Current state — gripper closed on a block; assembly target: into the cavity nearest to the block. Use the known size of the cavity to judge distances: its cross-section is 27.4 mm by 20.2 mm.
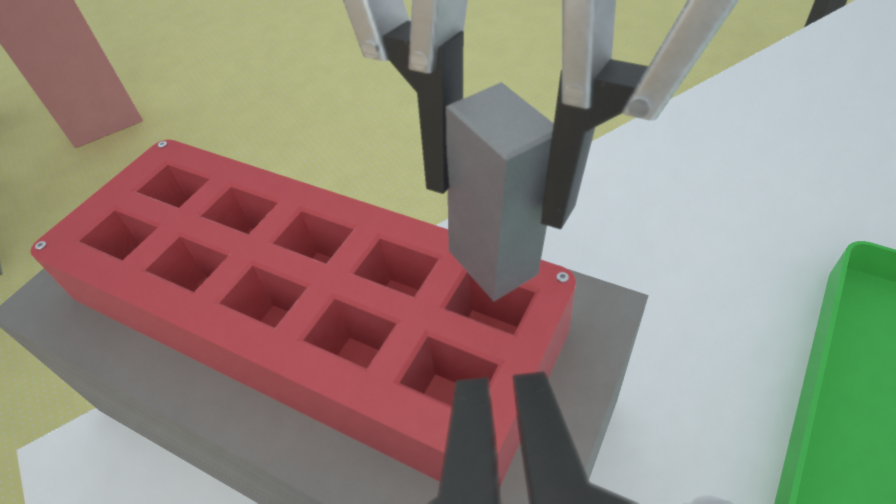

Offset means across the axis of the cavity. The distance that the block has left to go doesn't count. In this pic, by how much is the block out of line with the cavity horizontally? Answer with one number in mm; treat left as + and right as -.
-1.4 mm
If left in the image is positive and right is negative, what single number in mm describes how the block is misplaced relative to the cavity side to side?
-1.4 mm
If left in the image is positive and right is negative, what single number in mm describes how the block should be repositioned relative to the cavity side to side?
+1.4 mm
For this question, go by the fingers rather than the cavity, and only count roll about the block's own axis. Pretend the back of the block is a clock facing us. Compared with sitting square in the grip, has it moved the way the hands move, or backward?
It has moved the way the hands move, 28°.
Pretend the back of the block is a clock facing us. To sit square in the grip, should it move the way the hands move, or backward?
It should move backward, 28°.
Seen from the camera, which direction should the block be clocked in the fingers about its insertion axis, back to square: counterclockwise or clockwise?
counterclockwise
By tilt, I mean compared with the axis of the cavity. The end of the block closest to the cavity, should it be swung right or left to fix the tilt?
It should be swung right.
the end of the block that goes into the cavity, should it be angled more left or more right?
right
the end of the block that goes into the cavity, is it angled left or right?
left
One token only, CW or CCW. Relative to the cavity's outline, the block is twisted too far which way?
CW
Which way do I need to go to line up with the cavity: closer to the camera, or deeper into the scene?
Closer to the camera.
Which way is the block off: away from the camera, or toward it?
away
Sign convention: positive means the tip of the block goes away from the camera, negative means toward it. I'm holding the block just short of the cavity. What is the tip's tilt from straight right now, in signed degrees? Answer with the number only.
2
